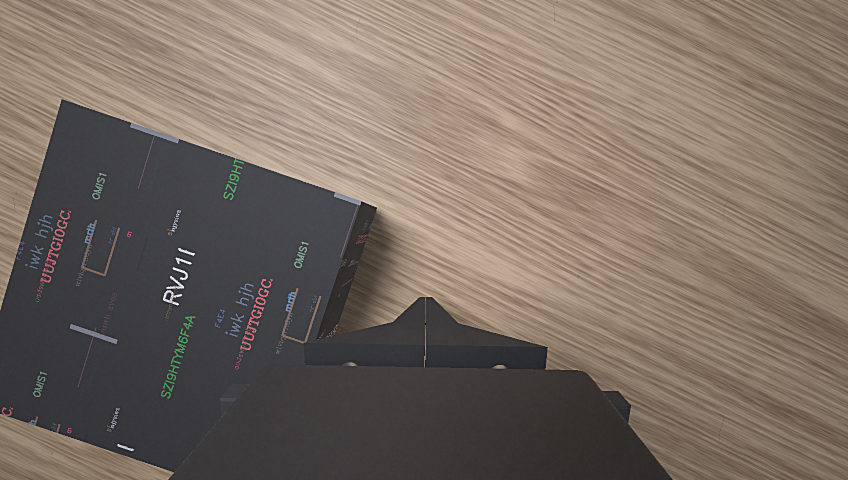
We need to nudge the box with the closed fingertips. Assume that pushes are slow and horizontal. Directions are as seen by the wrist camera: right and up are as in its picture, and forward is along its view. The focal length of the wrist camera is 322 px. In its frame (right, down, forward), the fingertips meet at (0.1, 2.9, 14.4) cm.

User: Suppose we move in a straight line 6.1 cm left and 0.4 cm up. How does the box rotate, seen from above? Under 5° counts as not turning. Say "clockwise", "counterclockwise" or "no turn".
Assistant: no turn

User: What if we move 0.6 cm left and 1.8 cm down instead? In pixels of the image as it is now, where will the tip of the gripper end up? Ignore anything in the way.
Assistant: (411, 344)
